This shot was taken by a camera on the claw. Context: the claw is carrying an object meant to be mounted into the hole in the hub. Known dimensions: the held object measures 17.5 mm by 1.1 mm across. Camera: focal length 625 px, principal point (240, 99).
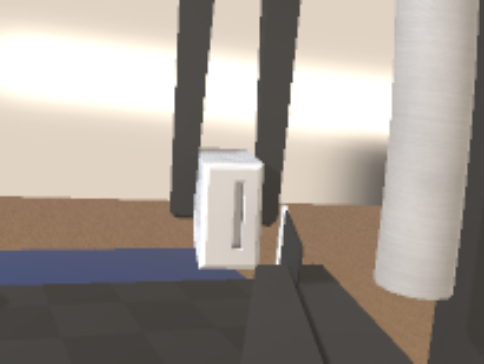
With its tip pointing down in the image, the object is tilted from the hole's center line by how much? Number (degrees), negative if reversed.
0
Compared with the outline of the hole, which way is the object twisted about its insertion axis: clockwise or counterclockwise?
It's twisted clockwise.
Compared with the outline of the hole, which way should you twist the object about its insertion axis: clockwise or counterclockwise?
Twist it counterclockwise.
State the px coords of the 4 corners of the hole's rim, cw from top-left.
(235, 181), (244, 181), (241, 248), (232, 248)
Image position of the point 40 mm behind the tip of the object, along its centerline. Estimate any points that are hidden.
(293, 277)
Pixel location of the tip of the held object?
(280, 233)
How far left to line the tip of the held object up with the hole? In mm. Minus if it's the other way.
+11.7
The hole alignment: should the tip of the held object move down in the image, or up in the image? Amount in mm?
up, 5.2 mm
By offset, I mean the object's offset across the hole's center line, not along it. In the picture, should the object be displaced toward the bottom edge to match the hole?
No
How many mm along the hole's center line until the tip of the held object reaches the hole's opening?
Can't tell exactly from nearly end-on: probably 0 to 5 mm. A look from the side would help.
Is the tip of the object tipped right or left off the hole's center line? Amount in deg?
right, 6°
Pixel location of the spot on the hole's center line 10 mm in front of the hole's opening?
(243, 223)
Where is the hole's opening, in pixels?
(238, 215)
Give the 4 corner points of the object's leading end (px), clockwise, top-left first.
(281, 202), (285, 202), (278, 264), (275, 264)
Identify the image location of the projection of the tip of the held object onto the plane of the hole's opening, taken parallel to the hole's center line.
(279, 232)
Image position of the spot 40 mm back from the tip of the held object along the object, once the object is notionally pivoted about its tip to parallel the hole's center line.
(313, 278)
